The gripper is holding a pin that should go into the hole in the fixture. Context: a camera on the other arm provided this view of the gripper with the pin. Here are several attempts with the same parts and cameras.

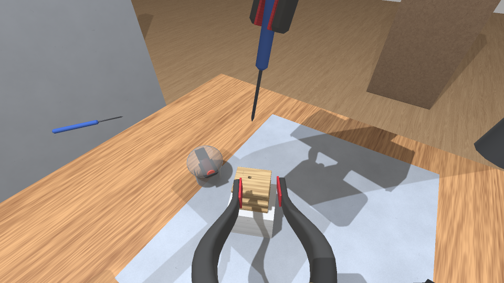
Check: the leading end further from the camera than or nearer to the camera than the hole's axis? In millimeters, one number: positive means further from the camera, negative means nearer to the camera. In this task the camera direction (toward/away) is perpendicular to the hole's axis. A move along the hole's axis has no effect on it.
-0.6

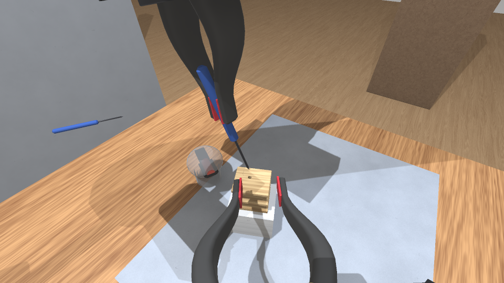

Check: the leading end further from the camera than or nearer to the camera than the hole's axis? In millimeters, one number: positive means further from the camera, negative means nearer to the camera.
7.9

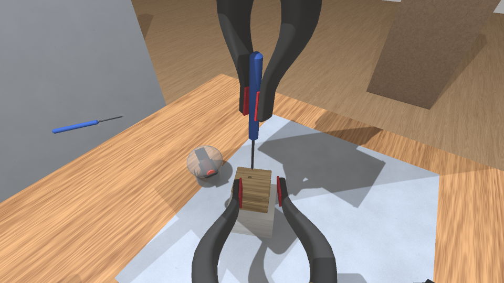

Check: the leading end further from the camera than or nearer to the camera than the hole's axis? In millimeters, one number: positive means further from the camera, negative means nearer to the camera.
-0.4

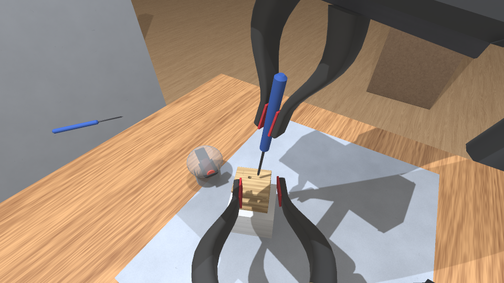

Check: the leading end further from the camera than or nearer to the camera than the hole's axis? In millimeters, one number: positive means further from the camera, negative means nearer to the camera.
-2.0

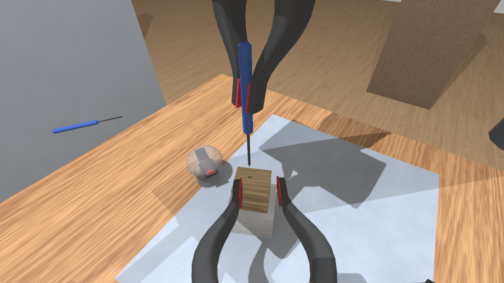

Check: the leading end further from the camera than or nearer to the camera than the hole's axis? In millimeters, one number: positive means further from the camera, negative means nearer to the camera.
0.0

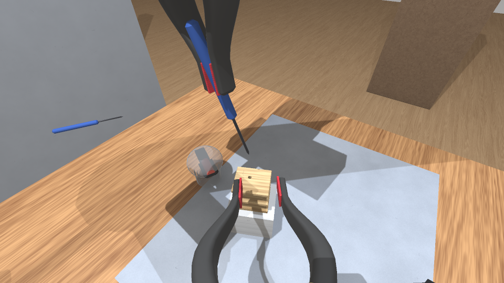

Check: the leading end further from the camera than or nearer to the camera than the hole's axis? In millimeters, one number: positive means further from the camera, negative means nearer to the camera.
1.0

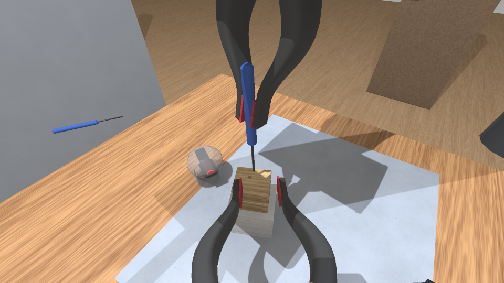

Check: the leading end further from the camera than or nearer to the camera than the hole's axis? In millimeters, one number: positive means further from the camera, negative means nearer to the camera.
0.1
